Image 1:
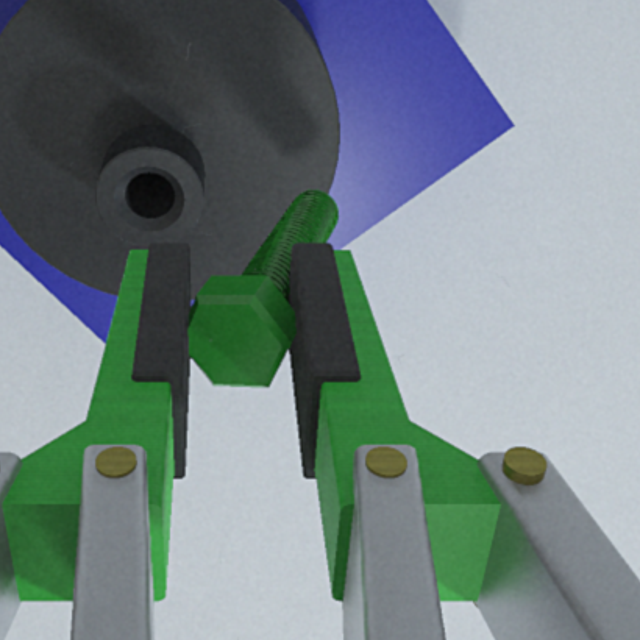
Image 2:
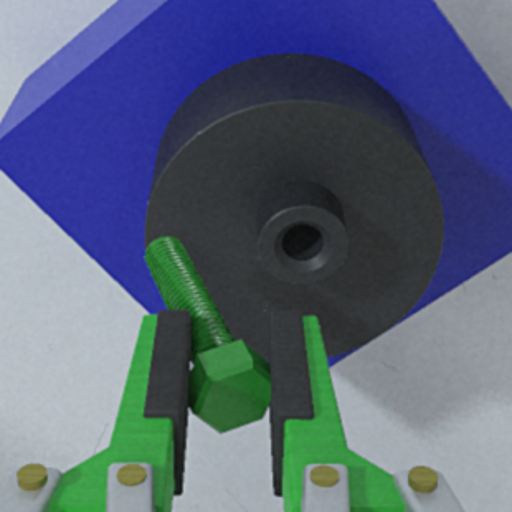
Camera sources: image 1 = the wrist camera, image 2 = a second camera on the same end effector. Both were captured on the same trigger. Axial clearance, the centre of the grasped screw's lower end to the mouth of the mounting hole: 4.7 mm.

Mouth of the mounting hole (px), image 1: (149, 199)
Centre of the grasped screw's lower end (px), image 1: (315, 211)
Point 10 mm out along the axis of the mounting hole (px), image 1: (145, 220)
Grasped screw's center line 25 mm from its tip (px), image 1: (283, 262)
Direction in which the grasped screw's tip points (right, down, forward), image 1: [0.32, -0.44, 0.84]
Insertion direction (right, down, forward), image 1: [0.00, -0.50, 0.87]
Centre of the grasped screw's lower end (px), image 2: (164, 253)
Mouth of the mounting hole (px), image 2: (303, 246)
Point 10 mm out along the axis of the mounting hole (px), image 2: (305, 268)
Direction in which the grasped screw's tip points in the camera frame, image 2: [-0.33, -0.49, 0.81]
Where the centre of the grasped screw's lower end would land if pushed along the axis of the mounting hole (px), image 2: (165, 243)
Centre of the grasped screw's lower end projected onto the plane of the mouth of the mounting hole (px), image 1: (313, 202)
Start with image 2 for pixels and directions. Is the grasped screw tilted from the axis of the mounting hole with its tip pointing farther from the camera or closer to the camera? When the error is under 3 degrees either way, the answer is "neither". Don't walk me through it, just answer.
neither
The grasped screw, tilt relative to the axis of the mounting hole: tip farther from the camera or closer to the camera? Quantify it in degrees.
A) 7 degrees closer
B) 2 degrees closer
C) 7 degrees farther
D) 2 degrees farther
B
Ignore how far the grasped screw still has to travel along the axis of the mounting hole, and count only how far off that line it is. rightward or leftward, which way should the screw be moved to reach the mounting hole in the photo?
rightward
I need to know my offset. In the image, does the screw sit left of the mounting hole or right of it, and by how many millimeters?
Left of it, 33 mm
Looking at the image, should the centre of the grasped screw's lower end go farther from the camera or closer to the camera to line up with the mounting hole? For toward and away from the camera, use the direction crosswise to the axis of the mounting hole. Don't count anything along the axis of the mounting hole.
Farther
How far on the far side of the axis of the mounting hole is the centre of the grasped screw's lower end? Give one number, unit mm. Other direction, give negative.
-1
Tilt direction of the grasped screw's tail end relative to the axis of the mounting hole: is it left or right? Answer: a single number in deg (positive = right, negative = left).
19
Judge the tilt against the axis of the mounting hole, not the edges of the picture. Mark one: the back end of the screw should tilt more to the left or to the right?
left
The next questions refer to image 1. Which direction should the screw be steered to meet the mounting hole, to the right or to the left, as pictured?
It should be steered to the left.
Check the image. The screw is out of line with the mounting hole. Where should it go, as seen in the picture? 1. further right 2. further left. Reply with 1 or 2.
2
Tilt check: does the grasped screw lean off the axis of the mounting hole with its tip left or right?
Right
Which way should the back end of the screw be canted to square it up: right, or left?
It should be canted right.
